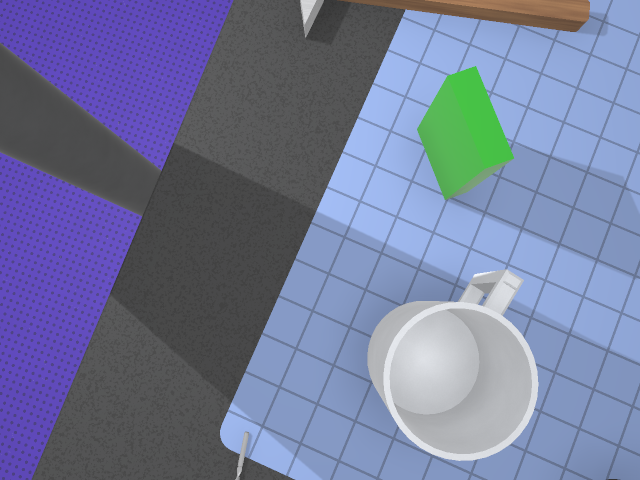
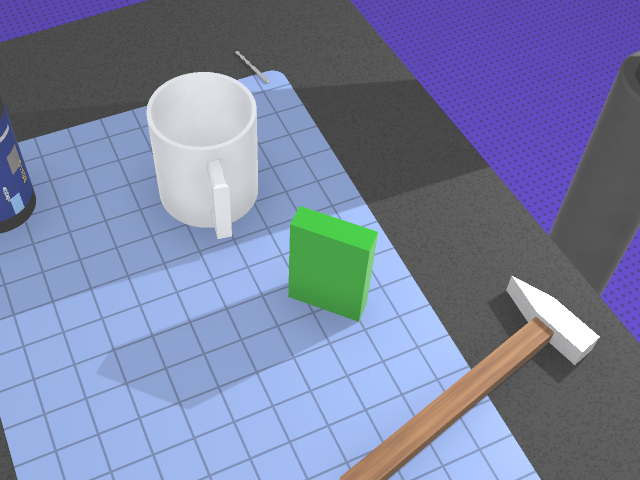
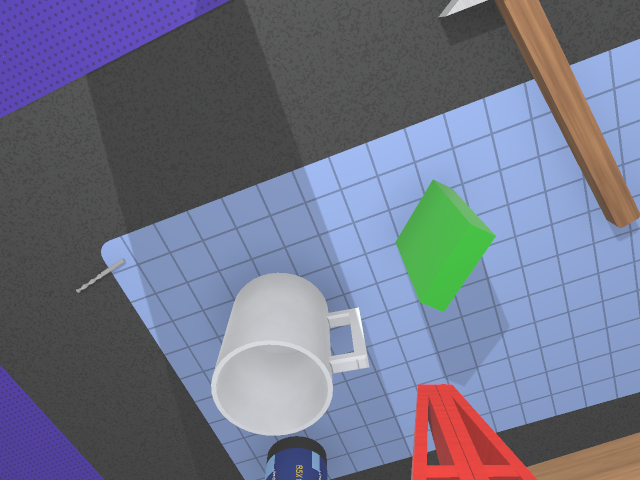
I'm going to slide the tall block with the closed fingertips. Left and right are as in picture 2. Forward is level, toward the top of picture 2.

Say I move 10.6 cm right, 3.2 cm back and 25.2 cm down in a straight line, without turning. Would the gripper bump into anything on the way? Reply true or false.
false
